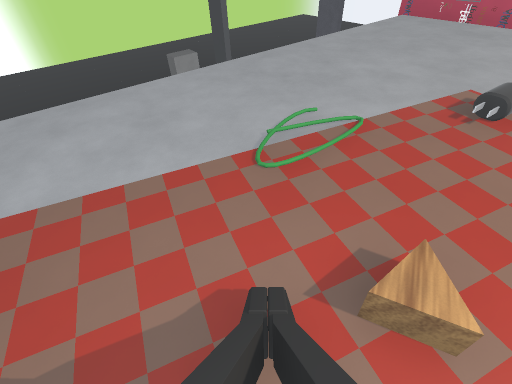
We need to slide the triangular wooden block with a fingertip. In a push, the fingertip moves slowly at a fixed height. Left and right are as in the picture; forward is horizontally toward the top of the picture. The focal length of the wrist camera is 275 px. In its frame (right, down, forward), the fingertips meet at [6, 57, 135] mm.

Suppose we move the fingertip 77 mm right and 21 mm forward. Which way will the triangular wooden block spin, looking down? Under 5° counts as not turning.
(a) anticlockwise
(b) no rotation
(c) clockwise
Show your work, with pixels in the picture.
The push goes from [267, 307] to [408, 267].
In the picture, it goes mostly right.
The center of mass is at [414, 297]. Projected to the push's height, it's at [411, 300].
The push's line passes above the center of mass.
Pushing right, above the center of mass, turns it clockwise.
Answer: c

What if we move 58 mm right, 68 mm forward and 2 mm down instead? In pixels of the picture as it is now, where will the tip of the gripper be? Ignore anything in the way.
[351, 208]
